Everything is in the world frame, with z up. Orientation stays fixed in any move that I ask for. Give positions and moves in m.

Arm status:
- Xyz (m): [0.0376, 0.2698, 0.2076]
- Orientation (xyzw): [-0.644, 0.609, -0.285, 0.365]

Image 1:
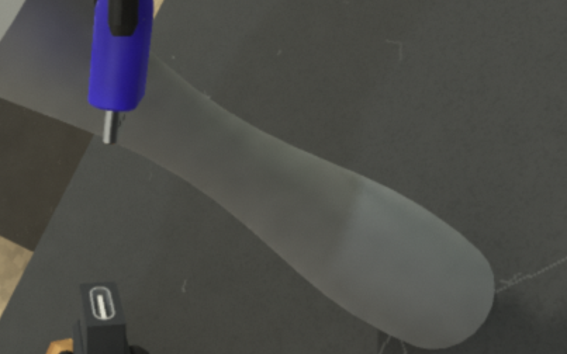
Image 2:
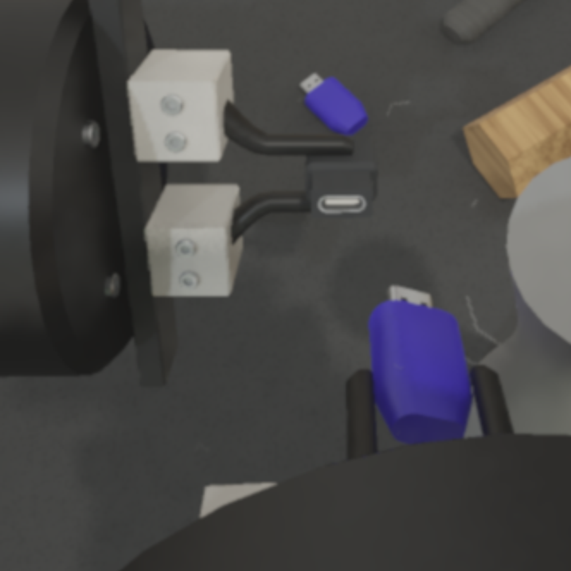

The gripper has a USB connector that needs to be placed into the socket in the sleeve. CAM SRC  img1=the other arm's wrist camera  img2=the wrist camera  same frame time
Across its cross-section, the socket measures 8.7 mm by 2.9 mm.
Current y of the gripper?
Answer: 0.2698
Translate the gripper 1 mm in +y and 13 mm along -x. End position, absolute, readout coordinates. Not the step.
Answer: [0.0246, 0.2708, 0.2076]
